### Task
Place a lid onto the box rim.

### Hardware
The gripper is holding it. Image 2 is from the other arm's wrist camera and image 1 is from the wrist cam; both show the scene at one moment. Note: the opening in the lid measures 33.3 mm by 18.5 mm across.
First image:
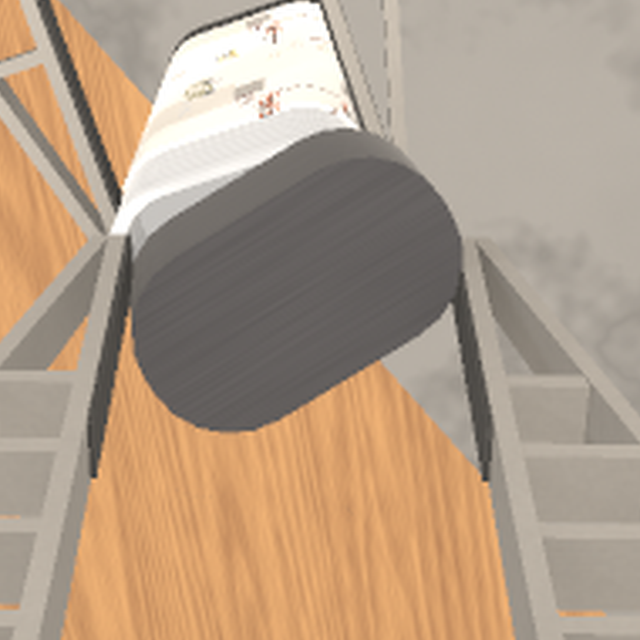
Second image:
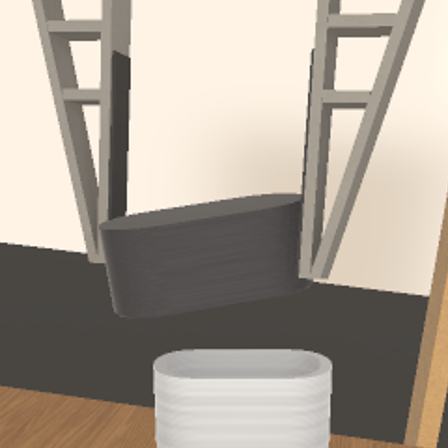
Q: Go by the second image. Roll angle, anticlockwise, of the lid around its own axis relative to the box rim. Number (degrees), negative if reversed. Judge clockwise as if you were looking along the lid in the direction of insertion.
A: 11

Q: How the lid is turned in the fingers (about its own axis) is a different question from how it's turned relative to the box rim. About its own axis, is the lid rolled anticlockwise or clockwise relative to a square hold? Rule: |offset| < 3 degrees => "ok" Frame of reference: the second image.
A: Anticlockwise

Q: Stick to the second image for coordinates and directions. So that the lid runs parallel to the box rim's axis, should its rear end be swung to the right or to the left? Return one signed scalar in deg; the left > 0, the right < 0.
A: -7

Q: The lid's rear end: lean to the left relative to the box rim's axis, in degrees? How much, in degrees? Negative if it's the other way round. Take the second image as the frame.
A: 7

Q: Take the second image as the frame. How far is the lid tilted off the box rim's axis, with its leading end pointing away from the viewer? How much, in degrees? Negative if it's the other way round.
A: -1
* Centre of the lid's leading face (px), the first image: [281, 256]
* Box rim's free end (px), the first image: [242, 236]
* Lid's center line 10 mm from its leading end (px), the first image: [292, 283]
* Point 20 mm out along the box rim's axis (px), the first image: [236, 292]
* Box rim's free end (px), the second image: [242, 363]
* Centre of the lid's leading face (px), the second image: [214, 295]
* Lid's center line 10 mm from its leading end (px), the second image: [206, 239]
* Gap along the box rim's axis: 12.7 mm
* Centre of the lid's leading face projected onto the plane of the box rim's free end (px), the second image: [214, 363]
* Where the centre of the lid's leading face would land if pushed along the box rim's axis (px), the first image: [282, 222]

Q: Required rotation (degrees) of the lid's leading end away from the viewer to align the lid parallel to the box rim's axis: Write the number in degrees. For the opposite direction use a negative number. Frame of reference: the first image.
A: -2

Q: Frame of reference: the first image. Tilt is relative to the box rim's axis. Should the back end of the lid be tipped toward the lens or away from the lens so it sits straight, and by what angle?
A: Away from the lens, 2°

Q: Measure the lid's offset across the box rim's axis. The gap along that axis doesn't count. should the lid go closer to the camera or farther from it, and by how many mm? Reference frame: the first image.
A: farther from the camera, 2.0 mm
